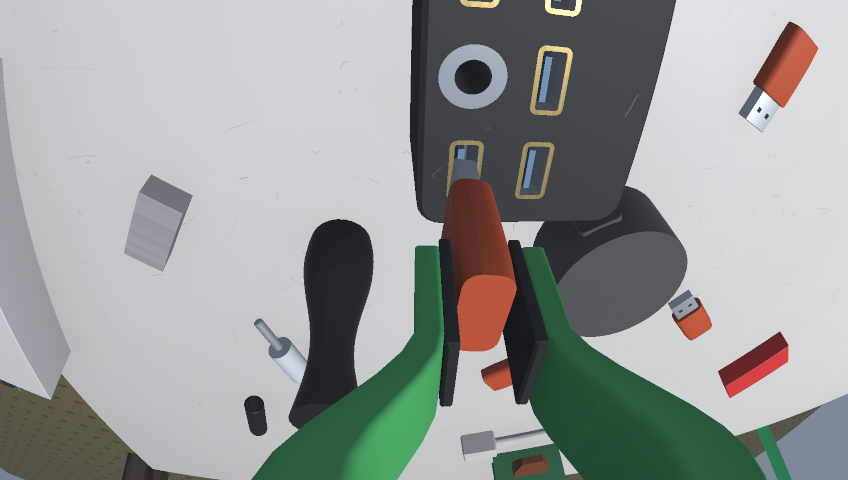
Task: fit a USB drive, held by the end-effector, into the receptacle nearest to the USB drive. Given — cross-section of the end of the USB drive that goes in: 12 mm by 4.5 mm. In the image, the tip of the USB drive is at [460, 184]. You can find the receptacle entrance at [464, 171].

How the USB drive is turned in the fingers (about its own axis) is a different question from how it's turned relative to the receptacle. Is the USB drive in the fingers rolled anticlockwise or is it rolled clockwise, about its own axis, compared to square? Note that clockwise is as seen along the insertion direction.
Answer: clockwise

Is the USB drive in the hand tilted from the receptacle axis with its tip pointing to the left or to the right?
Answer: right

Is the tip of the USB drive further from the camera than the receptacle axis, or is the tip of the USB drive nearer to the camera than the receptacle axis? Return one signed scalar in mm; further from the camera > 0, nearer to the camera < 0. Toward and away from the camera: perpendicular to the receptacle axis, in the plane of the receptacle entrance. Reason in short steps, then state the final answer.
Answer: Tip at [460, 184], receptacle at [464, 171]
Gap along the axis ≈ 1.0 mm
Pushed straight in, it lands at [459, 182]
Its miss has a component of 9.4 px further from the camera
Scale that way ≈ 3.95 px/mm
Offset = 9.4 / 3.95 = 2.4 mm
Final answer: 2.4

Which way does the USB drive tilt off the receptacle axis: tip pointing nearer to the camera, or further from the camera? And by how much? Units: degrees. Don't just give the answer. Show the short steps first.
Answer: Tip at [460, 184]
30 mm back along its center line: [475, 278]
If it were straight, that would be at [486, 290]
The difference has a component of 13.1 px nearer to the camera
At about 4.28 px/mm, that's 13.1 / 4.28 = 3.1 mm
Its tail end leans asin(3.1 / 30) = 6° that way, so its tip points further from the camera
Final answer: 6 degrees further

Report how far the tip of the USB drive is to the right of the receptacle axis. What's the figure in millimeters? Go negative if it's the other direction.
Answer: -1.6

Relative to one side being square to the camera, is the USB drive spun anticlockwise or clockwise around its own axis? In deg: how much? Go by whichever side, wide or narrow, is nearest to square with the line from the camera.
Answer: 18 degrees clockwise

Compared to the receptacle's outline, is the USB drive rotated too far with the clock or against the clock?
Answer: with

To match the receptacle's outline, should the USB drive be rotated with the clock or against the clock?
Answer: against
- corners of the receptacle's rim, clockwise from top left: [455, 145], [479, 145], [473, 195], [450, 195]
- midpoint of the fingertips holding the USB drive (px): [475, 272]
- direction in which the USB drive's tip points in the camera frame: [-0.02, -0.60, 0.80]
